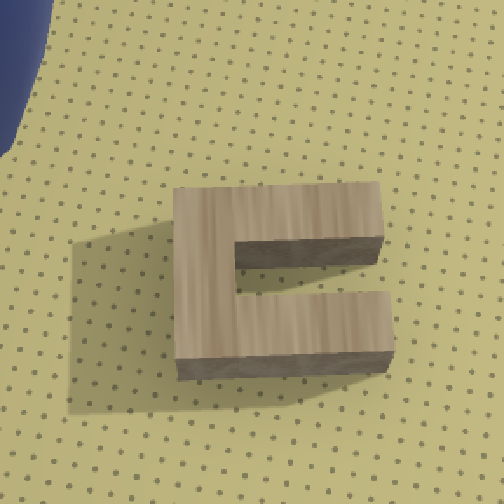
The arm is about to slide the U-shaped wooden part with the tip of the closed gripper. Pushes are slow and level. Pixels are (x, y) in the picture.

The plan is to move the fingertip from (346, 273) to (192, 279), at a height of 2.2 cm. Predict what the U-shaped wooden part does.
It slides along with almost no turn.
